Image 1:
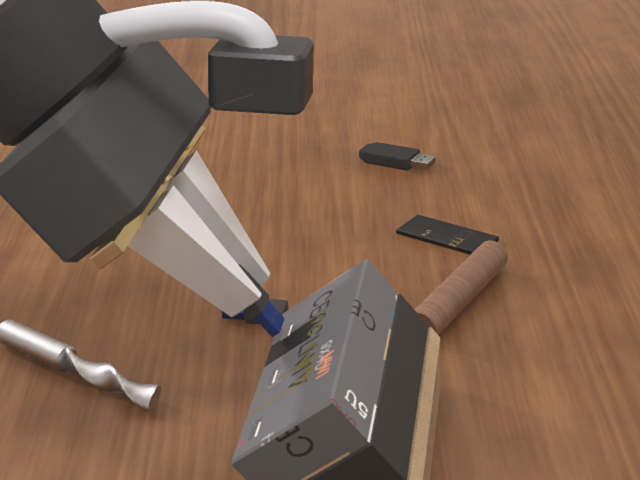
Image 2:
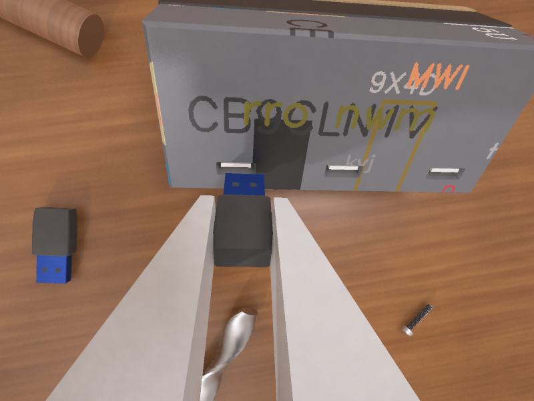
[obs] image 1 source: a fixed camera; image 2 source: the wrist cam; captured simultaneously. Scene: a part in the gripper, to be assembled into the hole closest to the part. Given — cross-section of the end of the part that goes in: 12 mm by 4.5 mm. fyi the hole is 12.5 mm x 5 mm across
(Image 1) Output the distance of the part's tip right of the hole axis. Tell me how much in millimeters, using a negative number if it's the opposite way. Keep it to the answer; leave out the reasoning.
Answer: -2.2
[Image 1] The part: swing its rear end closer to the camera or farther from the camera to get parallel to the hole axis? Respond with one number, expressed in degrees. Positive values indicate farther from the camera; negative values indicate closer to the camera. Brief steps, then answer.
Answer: Tip at (278, 328)
10 mm back along its center line: (263, 311)
If it were straight, that would be at (263, 311)
The difference has a component of 0.1 px farther from the camera
At about 0.66 px/mm, that's 0.1 / 0.66 = 0.2 mm
Its rear end leans asin(0.2 / 10) = 1° that way, so its tip points closer to the camera
Final answer: -1
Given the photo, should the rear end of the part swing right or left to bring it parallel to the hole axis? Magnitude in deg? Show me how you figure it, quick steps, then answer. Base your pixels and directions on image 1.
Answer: Tip at (278, 328)
10 mm back along its center line: (263, 311)
If it were straight, that would be at (263, 311)
The difference has a component of 0.2 px right
At about 2.35 px/mm, that's 0.2 / 2.35 = 0.1 mm
Its rear end leans asin(0.1 / 10) = 1° that way, so its tip points left
Final answer: left, 1°
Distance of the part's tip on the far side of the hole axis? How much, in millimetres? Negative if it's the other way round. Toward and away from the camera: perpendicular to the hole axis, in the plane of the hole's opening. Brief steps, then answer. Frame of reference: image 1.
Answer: Image 1: tip at (278, 328), hole at (287, 330)
Image 2: tip at (244, 178), hole at (235, 168)
Let g be the gap along the axis, d the offset away from image 1's camera, and s the offset to the right in image 1
s ≈ -2.2 mm
In image 1 it looks 3.2 mm out along the axis: 0.95 g + 0.31 d = 3.2
In image 2 it looks 2.8 mm across the axis (right is positive): -0.86 d - 0.51 s = 2.8
Solving: g = 4.0 mm, d = -2.0 mm
Final answer: -2.0
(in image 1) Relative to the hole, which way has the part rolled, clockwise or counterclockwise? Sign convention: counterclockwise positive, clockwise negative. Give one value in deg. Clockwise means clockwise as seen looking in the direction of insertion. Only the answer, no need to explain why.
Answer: 0
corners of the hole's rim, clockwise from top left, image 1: (285, 325), (294, 319), (289, 335), (280, 340)
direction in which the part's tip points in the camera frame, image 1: [0.64, 0.73, 0.25]
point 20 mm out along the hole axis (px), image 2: (234, 211)
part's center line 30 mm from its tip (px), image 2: (242, 253)
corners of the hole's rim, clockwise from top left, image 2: (216, 162), (255, 163), (255, 175), (216, 174)
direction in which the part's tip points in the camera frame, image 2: [-0.04, -0.66, 0.75]
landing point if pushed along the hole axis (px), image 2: (244, 171)
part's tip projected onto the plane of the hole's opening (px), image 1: (284, 334)
